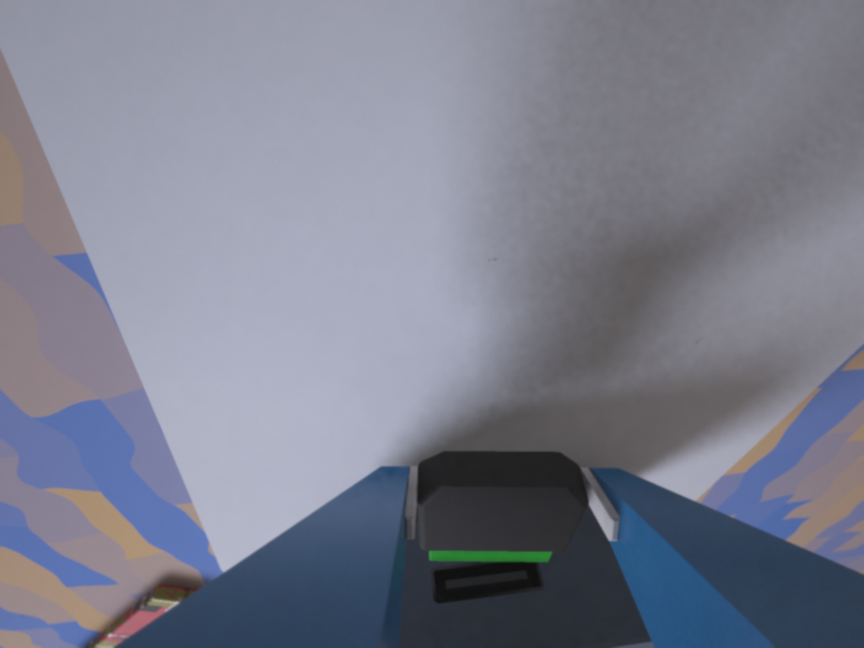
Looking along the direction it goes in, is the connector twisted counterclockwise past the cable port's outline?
No.
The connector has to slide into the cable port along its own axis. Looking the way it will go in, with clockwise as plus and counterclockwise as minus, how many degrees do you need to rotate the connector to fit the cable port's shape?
-7°
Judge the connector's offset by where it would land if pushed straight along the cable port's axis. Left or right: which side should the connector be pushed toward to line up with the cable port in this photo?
right
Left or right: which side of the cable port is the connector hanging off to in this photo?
left
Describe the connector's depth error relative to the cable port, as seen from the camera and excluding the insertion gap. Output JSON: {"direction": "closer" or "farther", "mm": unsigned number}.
{"direction": "closer", "mm": 0.7}
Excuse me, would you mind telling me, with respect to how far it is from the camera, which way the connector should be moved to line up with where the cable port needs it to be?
Farther from the camera
